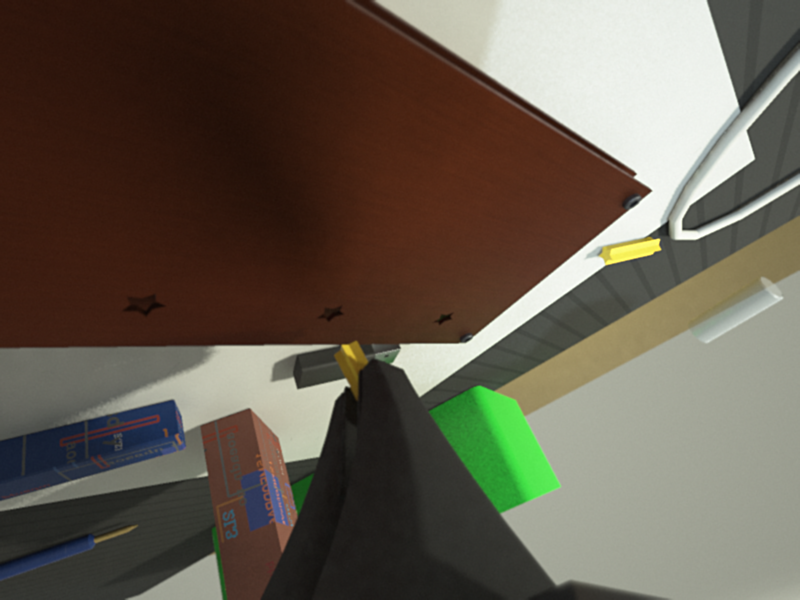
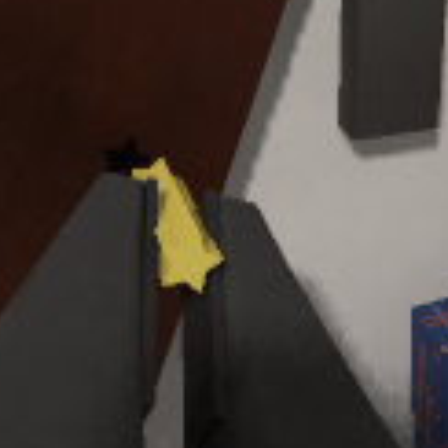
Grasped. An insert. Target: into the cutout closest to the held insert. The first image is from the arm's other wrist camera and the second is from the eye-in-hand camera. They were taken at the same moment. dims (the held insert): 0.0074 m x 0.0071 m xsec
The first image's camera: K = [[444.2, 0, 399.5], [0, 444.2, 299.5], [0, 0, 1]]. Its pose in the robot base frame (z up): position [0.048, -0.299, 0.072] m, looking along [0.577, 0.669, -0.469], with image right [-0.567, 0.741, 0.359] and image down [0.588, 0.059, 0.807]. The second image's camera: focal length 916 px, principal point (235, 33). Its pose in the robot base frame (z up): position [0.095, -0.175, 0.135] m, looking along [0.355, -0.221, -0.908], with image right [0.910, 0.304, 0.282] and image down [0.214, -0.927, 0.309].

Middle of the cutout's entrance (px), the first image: (331, 313)
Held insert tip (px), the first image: (346, 349)
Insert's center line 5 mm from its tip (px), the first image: (354, 363)
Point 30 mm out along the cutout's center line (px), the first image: (365, 411)
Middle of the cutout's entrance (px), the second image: (125, 162)
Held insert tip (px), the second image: (154, 182)
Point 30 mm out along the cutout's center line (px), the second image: (167, 269)
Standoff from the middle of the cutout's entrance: 11 mm
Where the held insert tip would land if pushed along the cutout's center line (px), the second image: (139, 150)
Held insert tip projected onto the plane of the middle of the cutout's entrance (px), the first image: (335, 317)

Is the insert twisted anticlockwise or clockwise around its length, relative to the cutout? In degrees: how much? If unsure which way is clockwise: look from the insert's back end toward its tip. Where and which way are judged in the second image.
1° clockwise

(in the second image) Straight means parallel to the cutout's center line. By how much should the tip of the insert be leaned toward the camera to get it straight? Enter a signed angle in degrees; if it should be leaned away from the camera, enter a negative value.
8°

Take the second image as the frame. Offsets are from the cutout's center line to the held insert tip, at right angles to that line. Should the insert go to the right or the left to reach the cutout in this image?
The left

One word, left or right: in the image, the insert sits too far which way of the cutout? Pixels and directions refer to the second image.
right

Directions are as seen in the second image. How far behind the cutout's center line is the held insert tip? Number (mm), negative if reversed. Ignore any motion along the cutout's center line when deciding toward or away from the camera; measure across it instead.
-1

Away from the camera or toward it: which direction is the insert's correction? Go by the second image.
Away from the camera.
